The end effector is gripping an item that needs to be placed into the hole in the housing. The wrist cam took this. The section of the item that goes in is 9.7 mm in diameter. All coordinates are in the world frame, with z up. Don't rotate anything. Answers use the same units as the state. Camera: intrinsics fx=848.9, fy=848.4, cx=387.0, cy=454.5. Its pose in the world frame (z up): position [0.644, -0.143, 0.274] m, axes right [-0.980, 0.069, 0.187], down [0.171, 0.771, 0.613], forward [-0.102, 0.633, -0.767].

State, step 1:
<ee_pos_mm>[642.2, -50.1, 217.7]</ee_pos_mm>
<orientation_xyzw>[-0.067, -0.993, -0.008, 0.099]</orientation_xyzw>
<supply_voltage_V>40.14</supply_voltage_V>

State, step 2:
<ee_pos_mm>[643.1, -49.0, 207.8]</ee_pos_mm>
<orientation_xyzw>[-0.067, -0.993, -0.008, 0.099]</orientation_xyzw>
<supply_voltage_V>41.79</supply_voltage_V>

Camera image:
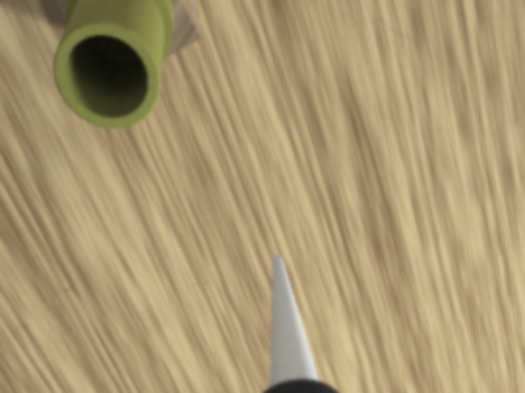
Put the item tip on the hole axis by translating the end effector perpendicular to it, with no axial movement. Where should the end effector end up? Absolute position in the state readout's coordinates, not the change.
[668.8, -82.6, 207.8]
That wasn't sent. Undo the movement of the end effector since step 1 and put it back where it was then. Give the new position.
[642.2, -50.1, 217.7]
